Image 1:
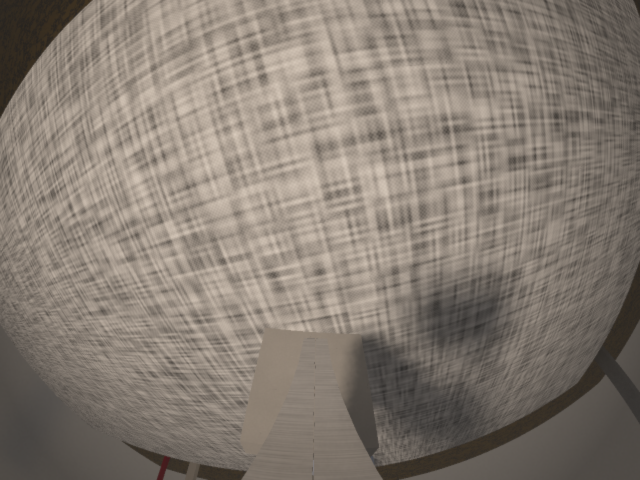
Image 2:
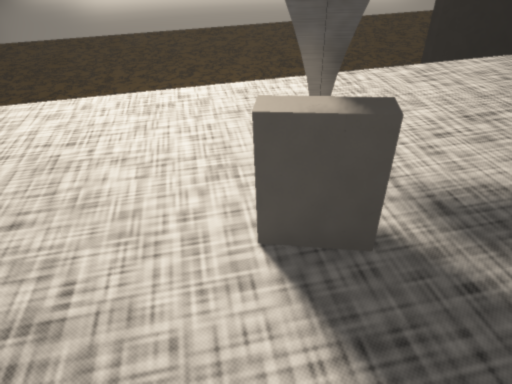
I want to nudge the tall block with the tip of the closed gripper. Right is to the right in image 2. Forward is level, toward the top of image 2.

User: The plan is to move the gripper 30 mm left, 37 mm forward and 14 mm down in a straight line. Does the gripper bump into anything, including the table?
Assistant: No
